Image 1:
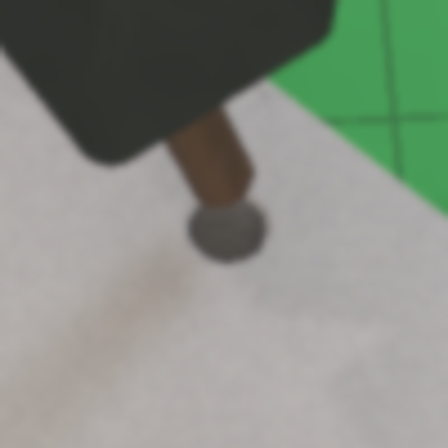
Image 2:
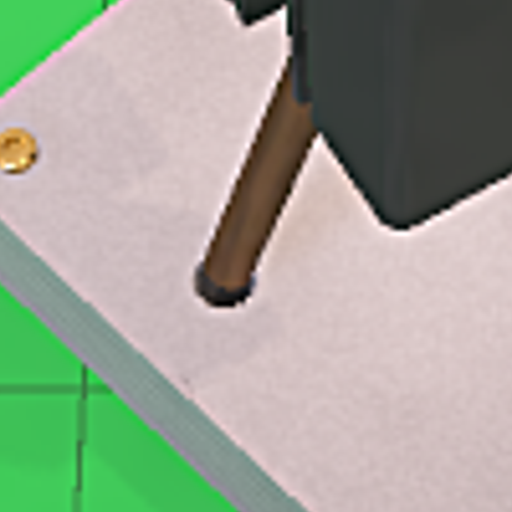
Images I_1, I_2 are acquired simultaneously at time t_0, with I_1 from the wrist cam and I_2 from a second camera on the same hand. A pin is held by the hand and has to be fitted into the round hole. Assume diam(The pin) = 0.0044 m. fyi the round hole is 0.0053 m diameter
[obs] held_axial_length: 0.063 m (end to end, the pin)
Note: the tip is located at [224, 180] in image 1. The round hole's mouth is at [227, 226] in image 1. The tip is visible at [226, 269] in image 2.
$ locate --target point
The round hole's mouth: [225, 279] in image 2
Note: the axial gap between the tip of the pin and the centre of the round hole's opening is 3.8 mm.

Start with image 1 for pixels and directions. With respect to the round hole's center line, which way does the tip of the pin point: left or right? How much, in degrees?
right, 17°
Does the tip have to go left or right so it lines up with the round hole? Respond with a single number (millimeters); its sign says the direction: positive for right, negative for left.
0.6
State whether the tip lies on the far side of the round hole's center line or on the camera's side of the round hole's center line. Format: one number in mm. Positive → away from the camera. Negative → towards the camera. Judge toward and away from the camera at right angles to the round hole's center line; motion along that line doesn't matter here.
1.1
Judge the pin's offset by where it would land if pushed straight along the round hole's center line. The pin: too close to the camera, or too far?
Too far
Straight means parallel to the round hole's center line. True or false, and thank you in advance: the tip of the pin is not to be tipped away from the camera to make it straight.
True
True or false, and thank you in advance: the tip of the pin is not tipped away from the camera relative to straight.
False
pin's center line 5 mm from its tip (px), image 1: [205, 146]
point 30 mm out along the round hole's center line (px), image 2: [199, 73]
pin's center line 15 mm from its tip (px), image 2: [272, 167]
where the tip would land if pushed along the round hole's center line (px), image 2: [229, 291]
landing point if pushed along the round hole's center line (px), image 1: [220, 210]
